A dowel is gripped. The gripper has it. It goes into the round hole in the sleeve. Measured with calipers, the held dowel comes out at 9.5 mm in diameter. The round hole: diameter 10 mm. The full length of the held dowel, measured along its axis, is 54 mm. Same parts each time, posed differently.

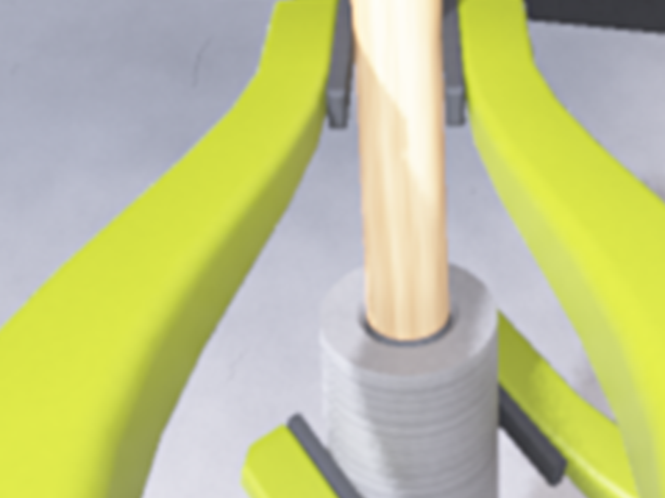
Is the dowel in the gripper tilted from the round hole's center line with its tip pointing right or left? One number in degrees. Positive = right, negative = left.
0
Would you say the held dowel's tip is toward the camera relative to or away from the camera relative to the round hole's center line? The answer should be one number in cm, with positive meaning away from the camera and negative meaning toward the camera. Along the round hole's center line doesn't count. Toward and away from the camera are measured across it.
0.00

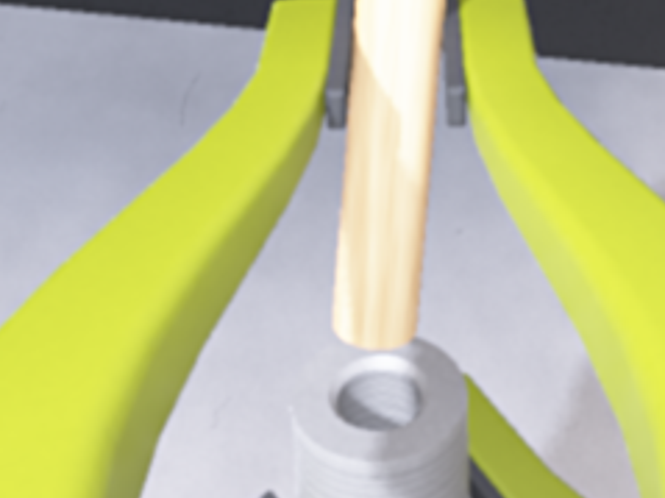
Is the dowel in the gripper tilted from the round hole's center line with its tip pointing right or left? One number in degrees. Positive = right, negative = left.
-6
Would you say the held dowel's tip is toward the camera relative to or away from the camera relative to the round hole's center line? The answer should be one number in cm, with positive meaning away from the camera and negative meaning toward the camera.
-0.20

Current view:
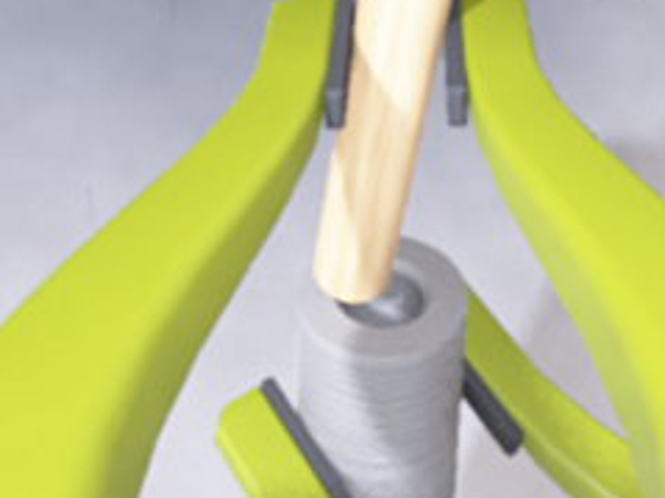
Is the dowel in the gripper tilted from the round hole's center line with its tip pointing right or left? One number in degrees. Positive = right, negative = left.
-7
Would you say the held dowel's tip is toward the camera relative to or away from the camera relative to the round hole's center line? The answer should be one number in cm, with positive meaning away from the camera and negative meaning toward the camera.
0.25

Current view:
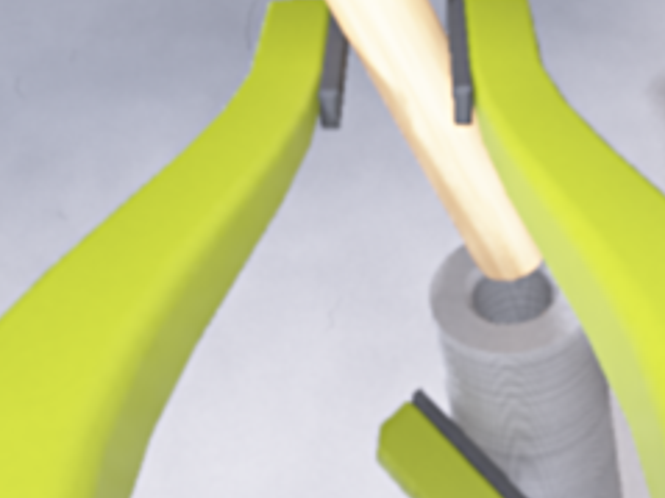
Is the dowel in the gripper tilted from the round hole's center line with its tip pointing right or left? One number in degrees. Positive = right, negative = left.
13
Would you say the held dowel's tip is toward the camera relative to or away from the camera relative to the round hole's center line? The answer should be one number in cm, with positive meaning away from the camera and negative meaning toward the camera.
0.21

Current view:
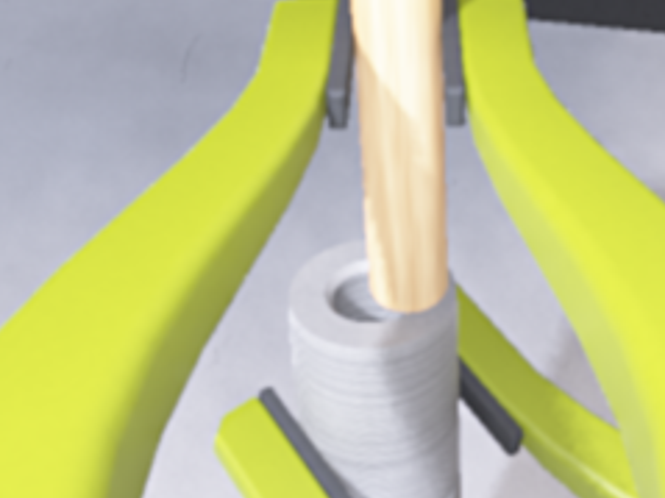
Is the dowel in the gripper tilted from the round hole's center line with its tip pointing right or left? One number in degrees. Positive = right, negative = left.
1
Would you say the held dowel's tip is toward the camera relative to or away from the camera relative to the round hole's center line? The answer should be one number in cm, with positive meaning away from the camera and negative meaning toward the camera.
-0.12

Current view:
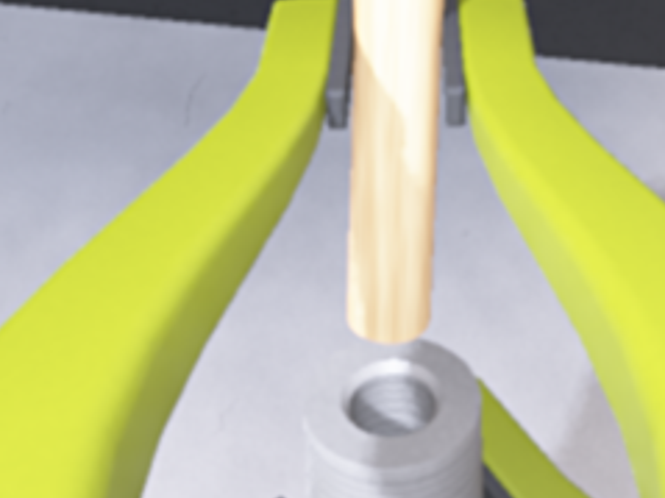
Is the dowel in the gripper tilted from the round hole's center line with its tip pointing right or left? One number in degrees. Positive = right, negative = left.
-4
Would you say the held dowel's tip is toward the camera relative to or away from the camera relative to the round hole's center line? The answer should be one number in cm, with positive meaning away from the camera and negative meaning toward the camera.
0.19

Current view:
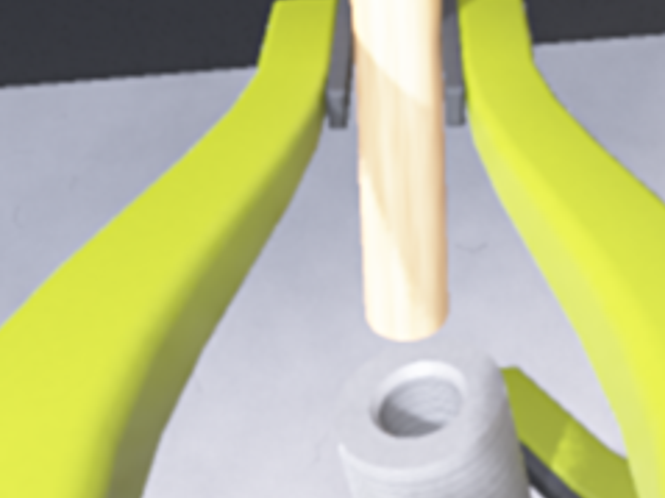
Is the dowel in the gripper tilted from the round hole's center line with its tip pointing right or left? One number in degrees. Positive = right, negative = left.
-11
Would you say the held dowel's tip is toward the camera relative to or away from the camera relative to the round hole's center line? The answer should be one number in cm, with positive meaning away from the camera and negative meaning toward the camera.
0.05
